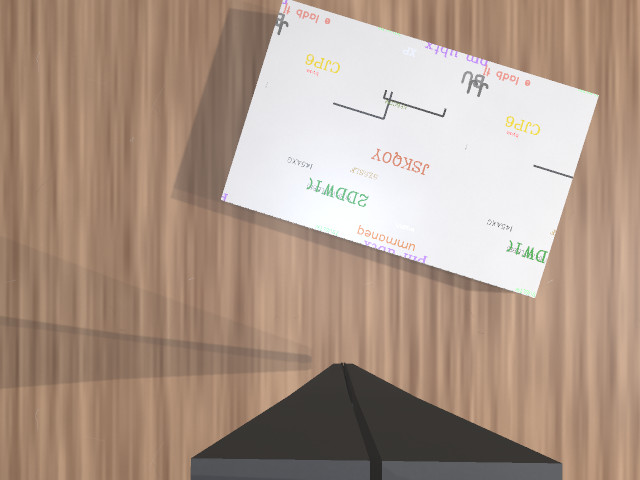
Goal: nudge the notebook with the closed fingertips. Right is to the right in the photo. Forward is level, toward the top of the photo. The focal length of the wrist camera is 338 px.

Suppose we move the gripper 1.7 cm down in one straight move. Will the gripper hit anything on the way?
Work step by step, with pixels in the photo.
Path of the gripper's tip: (342, 370) to (340, 357)
Height above the table: 0.8 cm to -0.9 cm
After 0.8 cm, a finger hits the table at (343, 356).
Answer: Yes
